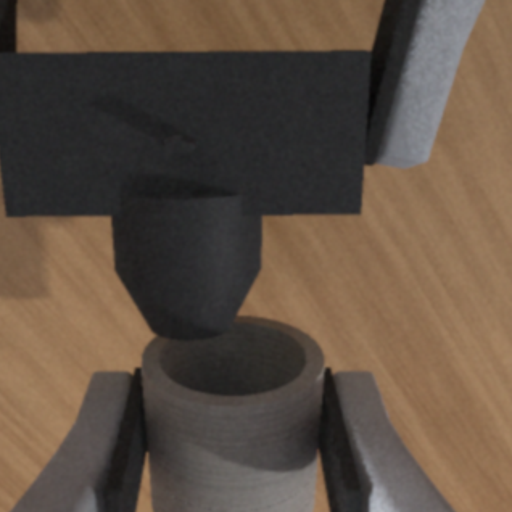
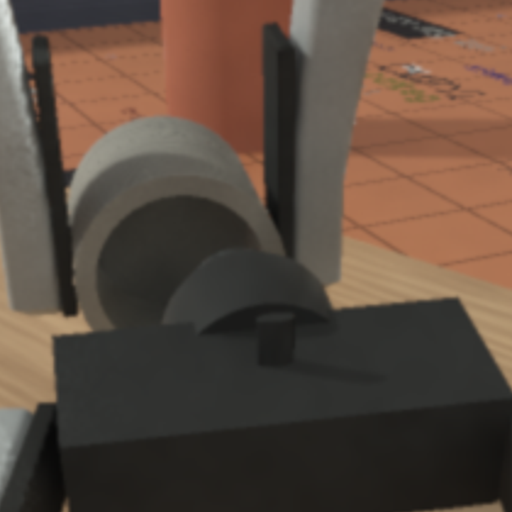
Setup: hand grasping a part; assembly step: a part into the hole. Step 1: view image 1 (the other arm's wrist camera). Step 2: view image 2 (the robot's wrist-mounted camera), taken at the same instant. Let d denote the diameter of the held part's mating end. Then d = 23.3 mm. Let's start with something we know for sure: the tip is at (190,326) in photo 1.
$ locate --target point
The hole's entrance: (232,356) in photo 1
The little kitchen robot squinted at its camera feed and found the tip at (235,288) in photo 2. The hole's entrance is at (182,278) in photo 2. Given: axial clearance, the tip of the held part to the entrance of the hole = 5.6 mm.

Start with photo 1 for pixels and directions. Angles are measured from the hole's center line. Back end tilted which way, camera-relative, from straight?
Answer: Away from the camera.

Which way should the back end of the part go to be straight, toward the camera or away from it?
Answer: Toward the camera, by 8°.

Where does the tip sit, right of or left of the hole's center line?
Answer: left

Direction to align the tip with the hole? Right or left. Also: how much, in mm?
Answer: 7.0 mm right
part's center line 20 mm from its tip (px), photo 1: (186,203)
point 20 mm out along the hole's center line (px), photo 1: (232,243)
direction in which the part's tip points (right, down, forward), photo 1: [0.01, 0.92, 0.40]
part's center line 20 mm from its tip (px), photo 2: (260,369)
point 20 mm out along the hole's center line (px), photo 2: (199,337)
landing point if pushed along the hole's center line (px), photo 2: (229,273)
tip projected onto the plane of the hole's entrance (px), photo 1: (191,356)

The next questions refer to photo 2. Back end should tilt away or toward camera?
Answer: toward

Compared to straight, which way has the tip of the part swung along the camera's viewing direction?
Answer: Toward the camera
